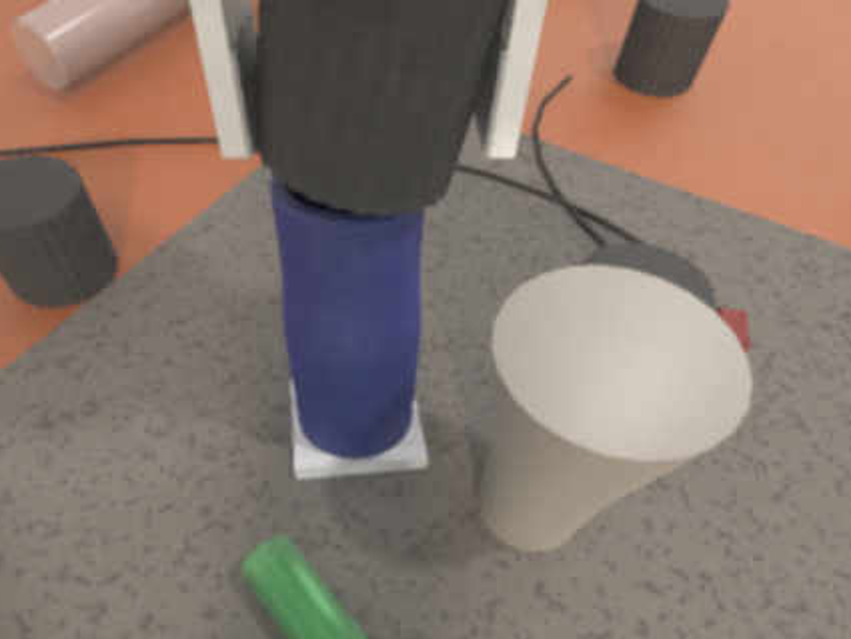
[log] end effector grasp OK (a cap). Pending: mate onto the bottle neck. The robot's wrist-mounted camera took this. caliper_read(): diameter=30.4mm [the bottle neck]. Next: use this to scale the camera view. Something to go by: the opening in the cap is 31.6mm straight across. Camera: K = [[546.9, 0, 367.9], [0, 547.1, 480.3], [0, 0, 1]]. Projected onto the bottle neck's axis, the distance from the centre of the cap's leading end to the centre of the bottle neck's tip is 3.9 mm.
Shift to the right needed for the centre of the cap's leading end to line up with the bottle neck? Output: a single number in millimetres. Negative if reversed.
-1
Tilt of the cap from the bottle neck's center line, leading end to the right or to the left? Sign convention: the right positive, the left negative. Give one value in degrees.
-11.9
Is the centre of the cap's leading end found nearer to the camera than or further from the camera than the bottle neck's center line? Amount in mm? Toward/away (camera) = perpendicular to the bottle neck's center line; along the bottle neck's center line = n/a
Nearer, 1 mm
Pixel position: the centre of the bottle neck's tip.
[348, 178]
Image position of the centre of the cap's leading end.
[354, 157]
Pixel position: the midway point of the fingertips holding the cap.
[368, 128]
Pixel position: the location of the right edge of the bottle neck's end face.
[423, 176]
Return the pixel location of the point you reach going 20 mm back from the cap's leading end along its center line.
[378, 25]
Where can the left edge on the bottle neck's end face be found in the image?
[272, 179]
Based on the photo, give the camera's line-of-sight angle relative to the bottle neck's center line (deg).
63.0°
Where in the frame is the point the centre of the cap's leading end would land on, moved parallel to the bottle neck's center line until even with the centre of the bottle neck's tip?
[354, 179]
